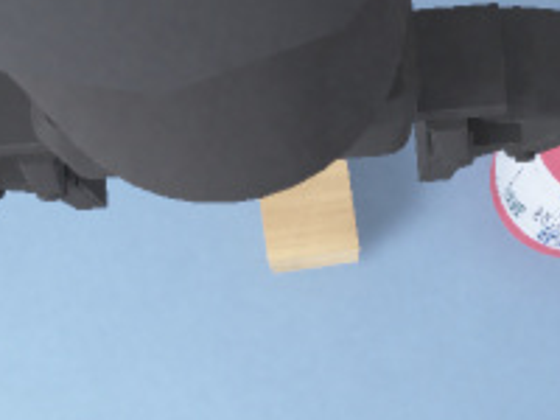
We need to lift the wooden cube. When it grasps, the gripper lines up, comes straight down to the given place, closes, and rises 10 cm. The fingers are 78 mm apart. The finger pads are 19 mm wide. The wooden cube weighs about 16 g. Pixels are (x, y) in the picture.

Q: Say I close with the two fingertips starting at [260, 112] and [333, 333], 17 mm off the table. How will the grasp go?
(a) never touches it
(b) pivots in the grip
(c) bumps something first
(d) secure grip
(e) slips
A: d
